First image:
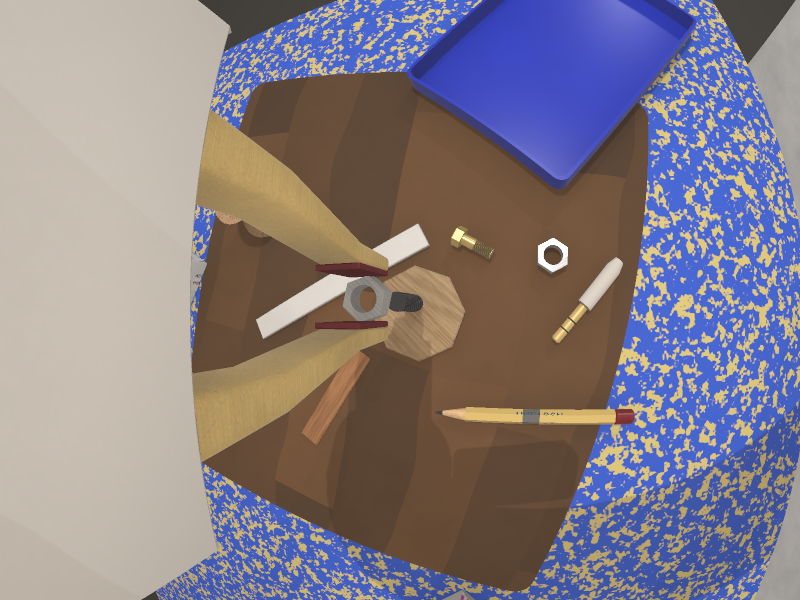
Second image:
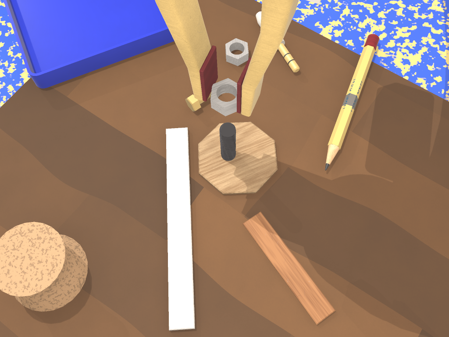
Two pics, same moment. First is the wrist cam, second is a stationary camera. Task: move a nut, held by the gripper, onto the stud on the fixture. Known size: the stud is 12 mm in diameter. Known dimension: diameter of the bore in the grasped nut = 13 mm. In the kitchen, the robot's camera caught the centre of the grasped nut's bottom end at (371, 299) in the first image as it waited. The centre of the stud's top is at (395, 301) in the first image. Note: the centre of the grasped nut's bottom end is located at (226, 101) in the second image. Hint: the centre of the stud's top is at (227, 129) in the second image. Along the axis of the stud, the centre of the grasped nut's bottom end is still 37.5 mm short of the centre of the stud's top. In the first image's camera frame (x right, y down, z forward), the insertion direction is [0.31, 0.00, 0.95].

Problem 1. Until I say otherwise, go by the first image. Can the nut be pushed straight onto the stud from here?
Yes. It's lined up and straight, so slide it straight on.
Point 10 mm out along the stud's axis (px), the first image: (390, 301)
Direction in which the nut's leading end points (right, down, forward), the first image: [0.31, 0.00, 0.95]
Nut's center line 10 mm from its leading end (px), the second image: (226, 93)
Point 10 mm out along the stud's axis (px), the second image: (227, 122)
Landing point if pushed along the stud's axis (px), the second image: (227, 129)
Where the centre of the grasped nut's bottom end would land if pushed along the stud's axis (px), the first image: (395, 301)
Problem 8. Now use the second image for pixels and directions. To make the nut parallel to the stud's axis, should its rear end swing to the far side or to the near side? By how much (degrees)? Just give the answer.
0°
